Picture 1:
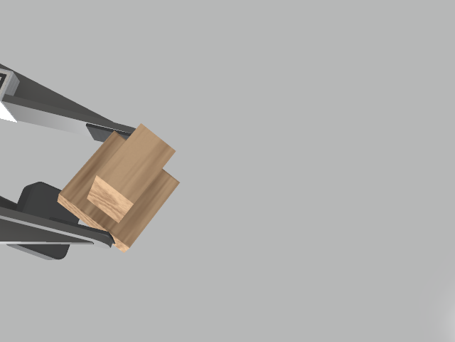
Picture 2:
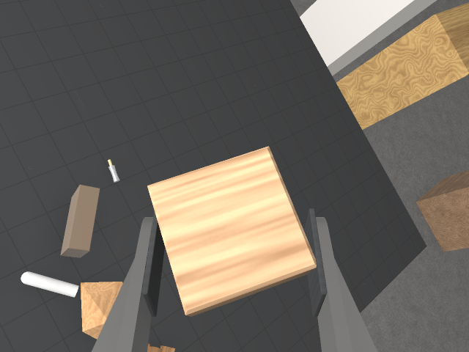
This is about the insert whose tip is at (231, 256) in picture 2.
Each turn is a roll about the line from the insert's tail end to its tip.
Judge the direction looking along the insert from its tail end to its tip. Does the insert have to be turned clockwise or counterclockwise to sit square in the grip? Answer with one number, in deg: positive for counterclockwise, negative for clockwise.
-19

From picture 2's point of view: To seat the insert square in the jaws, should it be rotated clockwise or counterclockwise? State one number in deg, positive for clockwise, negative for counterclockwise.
19

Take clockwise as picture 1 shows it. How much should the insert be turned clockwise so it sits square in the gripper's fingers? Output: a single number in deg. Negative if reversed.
-19

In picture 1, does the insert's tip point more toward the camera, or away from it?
toward
